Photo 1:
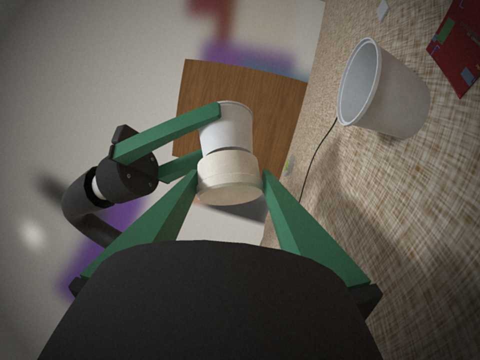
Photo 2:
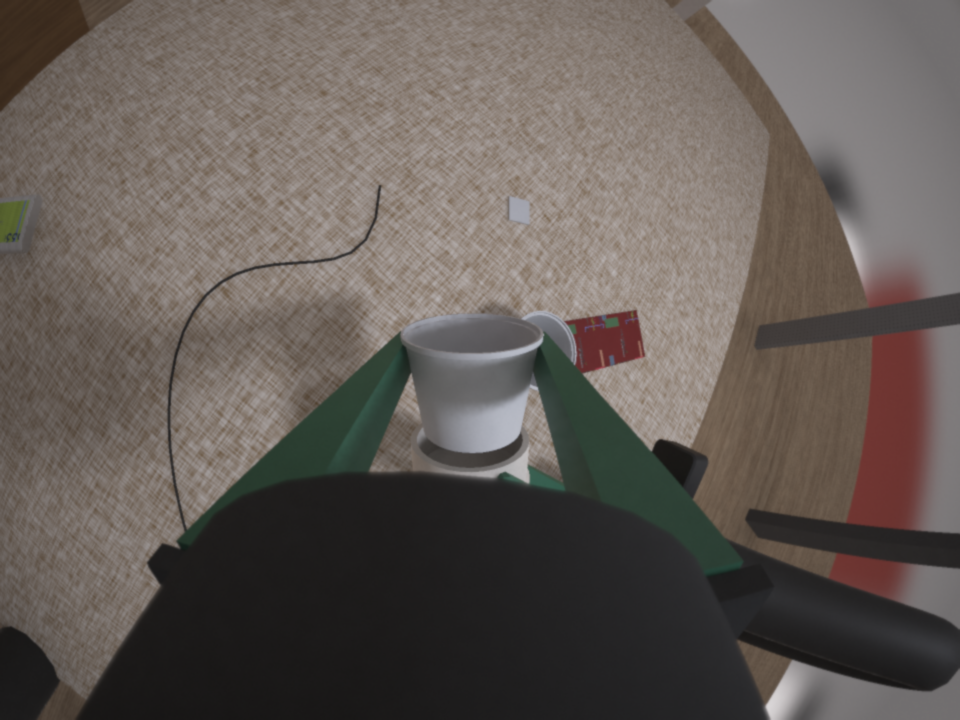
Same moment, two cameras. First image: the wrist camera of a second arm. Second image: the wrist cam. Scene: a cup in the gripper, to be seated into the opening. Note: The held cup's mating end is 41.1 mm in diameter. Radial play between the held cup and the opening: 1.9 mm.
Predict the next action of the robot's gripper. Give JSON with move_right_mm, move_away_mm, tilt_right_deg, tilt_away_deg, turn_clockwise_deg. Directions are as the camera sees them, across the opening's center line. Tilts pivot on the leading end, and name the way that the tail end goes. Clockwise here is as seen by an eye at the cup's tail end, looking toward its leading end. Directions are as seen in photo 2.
{"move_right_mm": -0.9, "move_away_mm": -1.6, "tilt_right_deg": 0, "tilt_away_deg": 0, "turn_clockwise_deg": 0}
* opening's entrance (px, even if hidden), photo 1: [227, 165]
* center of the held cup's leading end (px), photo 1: [228, 159]
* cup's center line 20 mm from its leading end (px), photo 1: [226, 139]
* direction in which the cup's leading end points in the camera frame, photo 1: [0.10, 0.91, -0.39]
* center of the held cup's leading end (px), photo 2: [472, 425]
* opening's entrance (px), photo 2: [469, 437]
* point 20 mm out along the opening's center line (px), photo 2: [469, 394]
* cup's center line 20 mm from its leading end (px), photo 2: [472, 382]
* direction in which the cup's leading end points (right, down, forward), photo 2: [0.00, 0.94, 0.33]
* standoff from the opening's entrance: 5 mm
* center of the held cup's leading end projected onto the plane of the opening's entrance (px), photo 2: [472, 435]
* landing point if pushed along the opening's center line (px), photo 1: [228, 164]
